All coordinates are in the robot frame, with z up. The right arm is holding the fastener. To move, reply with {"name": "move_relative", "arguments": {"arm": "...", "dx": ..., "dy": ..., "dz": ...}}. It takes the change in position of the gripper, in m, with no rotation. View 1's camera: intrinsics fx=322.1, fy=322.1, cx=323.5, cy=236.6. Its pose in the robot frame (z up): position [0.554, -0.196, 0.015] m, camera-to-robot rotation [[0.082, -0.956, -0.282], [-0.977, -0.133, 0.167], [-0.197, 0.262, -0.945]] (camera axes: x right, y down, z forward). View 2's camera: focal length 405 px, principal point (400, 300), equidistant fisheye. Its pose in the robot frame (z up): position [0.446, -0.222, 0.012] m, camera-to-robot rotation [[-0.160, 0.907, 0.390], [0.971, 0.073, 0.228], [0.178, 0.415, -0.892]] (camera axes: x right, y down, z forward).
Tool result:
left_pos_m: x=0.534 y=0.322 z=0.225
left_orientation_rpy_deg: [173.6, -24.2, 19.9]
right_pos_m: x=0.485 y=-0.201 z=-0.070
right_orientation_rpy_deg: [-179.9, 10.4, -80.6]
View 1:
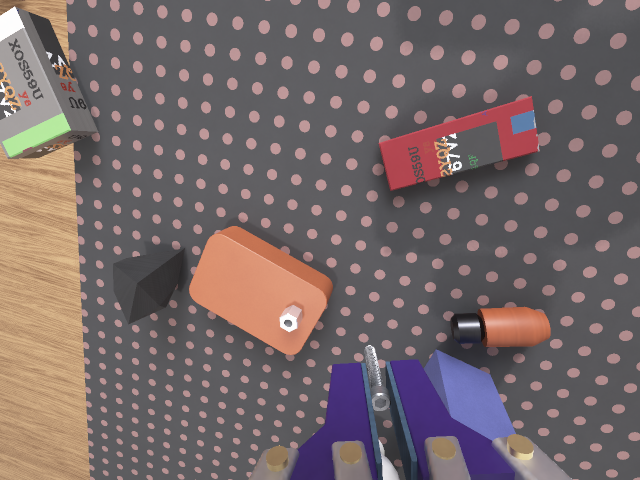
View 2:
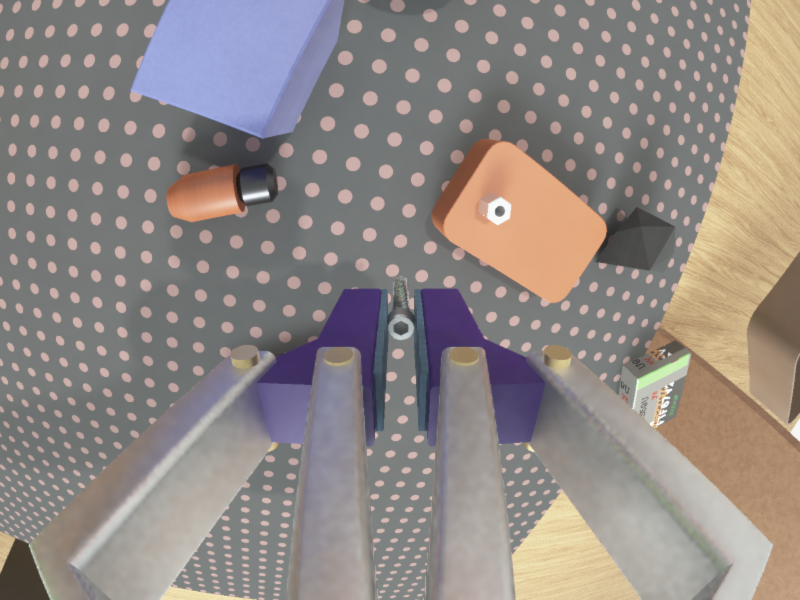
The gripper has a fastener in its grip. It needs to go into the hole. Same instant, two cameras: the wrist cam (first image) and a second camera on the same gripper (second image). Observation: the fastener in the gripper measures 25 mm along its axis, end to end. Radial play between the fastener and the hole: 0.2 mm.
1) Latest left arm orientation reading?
[173.6, -24.2, 19.9]

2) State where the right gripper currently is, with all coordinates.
x=0.485 y=-0.201 z=-0.070

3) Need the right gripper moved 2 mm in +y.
{"name": "move_relative", "arguments": {"arm": "right", "dx": 0.000, "dy": 0.002, "dz": 0.000}}

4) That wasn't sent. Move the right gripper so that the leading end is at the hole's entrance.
{"name": "move_relative", "arguments": {"arm": "right", "dx": -0.018, "dy": 0.040, "dz": -0.035}}
